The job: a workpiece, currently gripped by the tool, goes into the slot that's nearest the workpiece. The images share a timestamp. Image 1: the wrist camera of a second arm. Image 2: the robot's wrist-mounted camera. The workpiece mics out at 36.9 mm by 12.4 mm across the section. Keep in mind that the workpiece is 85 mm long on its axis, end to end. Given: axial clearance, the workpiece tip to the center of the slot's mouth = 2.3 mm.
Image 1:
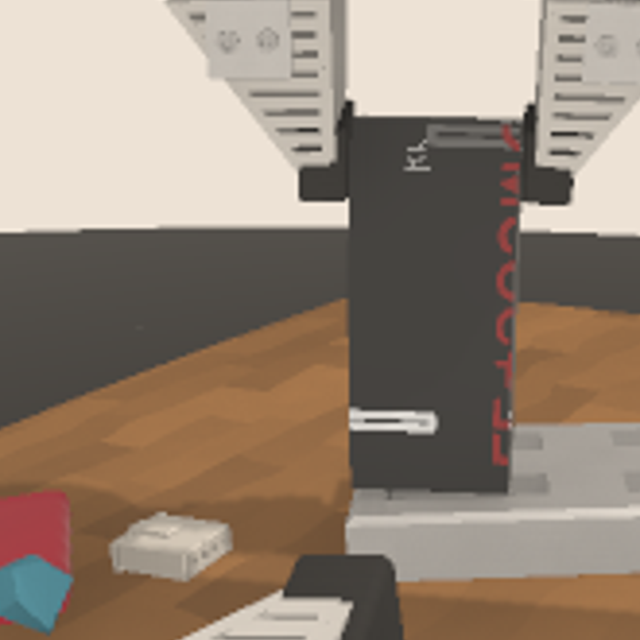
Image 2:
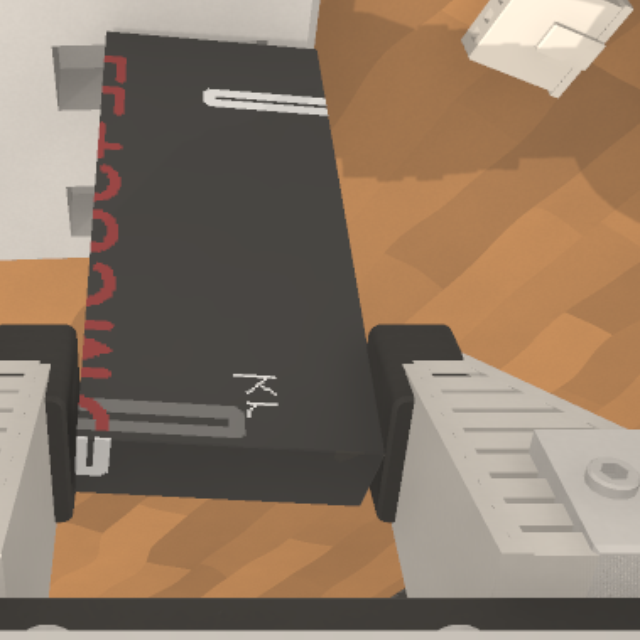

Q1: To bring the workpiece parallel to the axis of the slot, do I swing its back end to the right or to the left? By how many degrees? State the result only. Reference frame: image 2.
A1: Right, 3°
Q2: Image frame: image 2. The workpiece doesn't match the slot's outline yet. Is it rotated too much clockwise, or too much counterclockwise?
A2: It's rotated too much clockwise.
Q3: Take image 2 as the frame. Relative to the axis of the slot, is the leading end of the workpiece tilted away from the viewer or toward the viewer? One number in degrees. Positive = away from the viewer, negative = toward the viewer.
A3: -1
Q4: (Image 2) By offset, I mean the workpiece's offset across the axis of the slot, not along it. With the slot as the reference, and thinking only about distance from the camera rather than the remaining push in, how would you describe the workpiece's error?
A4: Closer to the camera than the target
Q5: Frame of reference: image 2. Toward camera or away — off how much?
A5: 1.8 mm toward the camera.
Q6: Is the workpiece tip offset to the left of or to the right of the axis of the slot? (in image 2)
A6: Right
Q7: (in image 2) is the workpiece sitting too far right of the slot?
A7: yes
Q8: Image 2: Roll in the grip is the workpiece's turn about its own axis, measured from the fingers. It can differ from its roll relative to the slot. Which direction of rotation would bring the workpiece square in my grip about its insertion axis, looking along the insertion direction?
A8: Counterclockwise
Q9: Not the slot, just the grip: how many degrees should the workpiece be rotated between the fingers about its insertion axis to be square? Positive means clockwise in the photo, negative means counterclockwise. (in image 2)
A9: -6°
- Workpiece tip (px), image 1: (432, 482)
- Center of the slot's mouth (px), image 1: (468, 486)
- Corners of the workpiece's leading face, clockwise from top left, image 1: (360, 471), (512, 477), (507, 495), (350, 488)
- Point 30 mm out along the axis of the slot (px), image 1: (463, 365)
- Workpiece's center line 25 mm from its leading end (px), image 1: (432, 380)
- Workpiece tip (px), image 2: (207, 69)
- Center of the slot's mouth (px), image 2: (160, 76)
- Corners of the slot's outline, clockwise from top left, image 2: (51, 46), (268, 40), (262, 105), (58, 110)
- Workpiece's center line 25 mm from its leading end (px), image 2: (211, 159)
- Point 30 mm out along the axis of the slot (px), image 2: (168, 183)
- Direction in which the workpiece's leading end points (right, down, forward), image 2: [0.00, -0.76, 0.65]
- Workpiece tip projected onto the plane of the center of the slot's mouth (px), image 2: (206, 62)
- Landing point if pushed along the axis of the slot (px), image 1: (432, 491)
